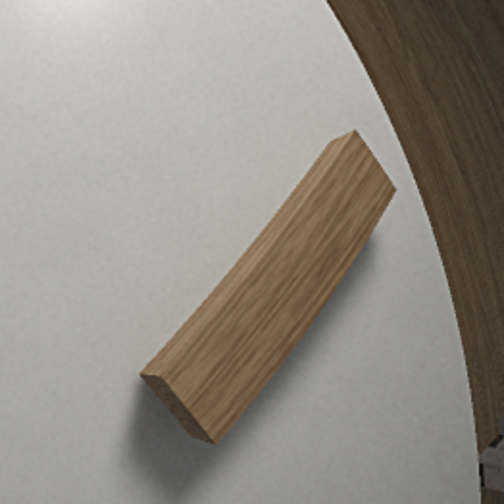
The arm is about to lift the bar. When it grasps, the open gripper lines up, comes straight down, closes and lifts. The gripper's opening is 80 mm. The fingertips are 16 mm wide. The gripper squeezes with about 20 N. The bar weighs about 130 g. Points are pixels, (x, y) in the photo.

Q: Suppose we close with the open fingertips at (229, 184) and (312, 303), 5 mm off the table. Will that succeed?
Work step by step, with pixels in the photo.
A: Way in: clear.
The fingers overlap it by 20 mm from their tips.
Width at the pads: 44 mm
Once gripped, the pads press on it head-on.
Weight: about 130 g
Center of mass: (290, 270), 6 mm horizontally from the middle of where it's gripped
The pads can hold that.
Answer: Yes
